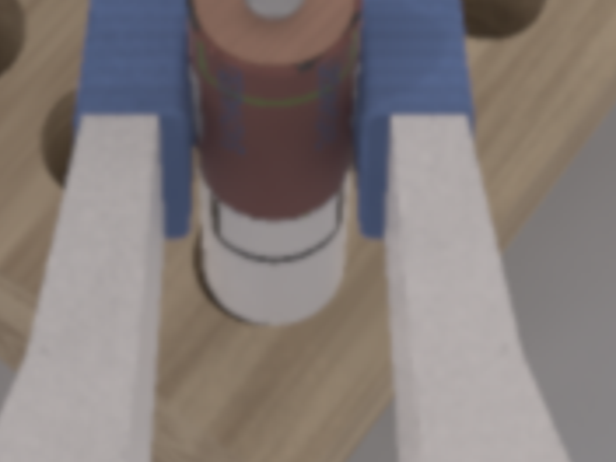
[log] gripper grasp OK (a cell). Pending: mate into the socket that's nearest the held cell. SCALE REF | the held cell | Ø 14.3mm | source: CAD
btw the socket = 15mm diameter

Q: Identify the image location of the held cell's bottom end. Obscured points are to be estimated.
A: x=274, y=261
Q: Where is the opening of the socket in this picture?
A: x=260, y=258
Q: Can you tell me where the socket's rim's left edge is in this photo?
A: x=193, y=244
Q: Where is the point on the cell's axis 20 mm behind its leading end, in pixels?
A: x=274, y=170
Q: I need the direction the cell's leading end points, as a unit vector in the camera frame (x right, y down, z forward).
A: [0.00, 0.54, 0.84]
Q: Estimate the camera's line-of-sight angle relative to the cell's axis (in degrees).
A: 25
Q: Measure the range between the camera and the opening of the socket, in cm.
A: 20.8 cm
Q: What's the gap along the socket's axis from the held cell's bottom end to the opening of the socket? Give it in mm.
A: 12.1 mm
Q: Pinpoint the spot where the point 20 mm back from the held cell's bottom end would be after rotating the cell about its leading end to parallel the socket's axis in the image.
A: x=288, y=194
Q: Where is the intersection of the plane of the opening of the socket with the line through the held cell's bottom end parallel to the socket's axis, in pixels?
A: x=267, y=296
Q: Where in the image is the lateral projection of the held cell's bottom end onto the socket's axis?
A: x=267, y=221
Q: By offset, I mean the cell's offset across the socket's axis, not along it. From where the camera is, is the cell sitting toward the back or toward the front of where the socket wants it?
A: front
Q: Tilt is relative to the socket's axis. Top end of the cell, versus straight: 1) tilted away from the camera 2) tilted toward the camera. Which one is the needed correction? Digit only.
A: 2
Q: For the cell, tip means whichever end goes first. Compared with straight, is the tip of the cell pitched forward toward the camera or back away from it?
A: The tip is pitched forward toward the camera.
